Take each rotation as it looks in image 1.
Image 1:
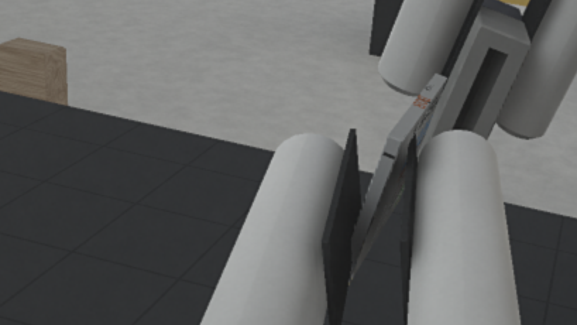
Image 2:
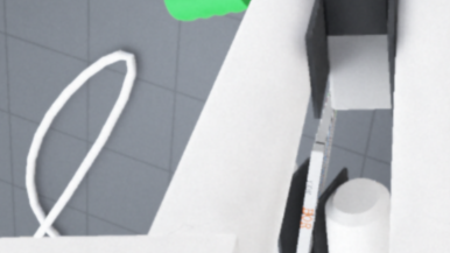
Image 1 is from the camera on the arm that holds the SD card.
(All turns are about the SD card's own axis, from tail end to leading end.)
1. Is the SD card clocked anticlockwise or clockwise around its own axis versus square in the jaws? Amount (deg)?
clockwise, 22 degrees

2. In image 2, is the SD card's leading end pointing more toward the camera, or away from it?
toward
